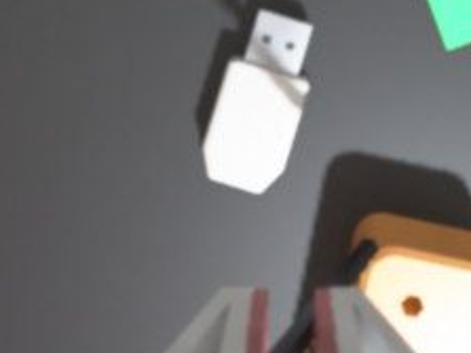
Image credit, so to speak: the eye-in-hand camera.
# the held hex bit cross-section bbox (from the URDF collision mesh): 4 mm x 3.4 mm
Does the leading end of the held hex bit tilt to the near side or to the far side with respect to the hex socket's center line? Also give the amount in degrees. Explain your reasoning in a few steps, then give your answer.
Leading end at (369,247)
30 mm back along its center line: (317,314)
If it were straight, that would be at (394,338)
The difference has a component of 39.0 px to the near side
At about 7.32 px/mm, that's 39.0 / 7.32 = 5.3 mm
Its rear end leans asin(5.3 / 30) = 10° that way, so its leading end points to the far side
Final answer: far side, 10°

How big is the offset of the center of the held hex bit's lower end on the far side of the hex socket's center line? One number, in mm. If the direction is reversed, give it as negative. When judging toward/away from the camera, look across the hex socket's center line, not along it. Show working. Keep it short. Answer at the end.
Leading end at (369,247), hex socket at (412,306)
Gap along the axis ≈ 11.3 mm
Pushed straight in, it lands at (362,224)
Its miss has a component of 93.2 px to the near side
Scale that way ≈ 5.08 px/mm
Offset = 93.2 / 5.08 = 18.3 mm
Final answer: -18.3

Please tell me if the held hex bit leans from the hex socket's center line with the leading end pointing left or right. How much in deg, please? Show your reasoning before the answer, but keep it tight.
Leading end at (369,247)
30 mm back along its center line: (317,314)
If it were straight, that would be at (394,338)
The difference has a component of 67.1 px left
At about 7.32 px/mm, that's 67.1 / 7.32 = 9.2 mm
Its rear end leans asin(9.2 / 30) = 18° that way, so its leading end points right
Final answer: right, 18°

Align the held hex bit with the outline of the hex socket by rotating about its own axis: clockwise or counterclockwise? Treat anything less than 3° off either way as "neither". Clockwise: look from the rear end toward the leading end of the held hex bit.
clockwise

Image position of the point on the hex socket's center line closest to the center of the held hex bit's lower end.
(423,337)

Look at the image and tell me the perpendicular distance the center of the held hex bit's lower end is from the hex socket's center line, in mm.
18.8 mm
